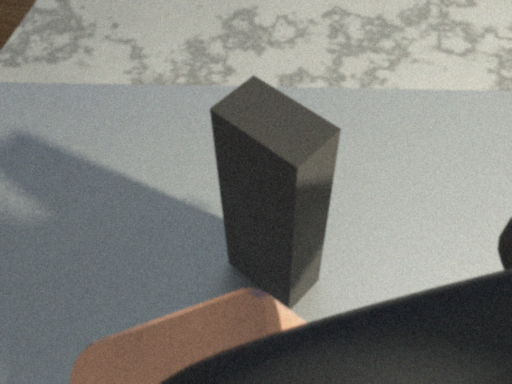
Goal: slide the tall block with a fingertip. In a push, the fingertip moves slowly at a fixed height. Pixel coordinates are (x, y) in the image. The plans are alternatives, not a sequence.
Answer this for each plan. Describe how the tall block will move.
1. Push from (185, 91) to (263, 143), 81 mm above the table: It starts to tip over.
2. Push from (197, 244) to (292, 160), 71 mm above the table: It starts to tip over.
